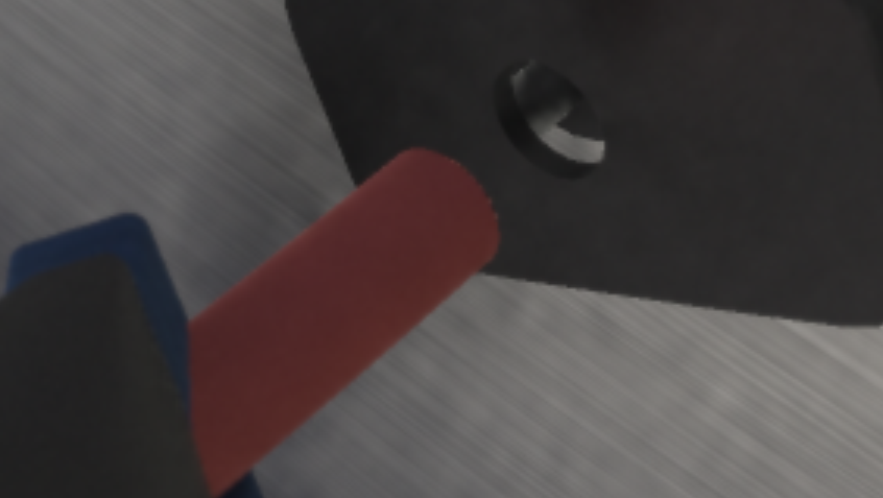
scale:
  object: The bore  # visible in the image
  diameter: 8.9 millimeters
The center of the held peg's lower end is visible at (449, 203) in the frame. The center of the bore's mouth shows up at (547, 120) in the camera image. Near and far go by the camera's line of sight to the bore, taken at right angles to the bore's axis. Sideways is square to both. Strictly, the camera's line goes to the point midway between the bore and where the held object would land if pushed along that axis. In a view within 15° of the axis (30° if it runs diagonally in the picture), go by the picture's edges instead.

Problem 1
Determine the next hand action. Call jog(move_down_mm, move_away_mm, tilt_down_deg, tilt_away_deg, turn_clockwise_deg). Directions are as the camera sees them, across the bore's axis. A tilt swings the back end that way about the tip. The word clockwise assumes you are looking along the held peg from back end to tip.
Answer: jog(0.1, 0.1, 0, 0, 0)

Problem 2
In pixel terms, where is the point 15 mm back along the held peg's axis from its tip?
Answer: (281, 344)

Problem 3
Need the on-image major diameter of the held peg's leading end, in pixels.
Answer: 119

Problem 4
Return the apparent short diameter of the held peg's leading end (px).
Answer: 68

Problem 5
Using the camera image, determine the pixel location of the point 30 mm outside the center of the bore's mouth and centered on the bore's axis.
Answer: (218, 397)

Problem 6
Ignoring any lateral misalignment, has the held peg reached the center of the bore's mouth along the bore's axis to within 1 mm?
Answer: no

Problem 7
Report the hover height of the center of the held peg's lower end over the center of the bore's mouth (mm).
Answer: 9.9

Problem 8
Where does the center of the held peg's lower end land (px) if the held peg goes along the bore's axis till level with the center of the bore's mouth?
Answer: (546, 119)

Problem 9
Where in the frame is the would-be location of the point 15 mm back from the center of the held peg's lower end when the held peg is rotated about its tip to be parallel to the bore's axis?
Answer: (281, 344)
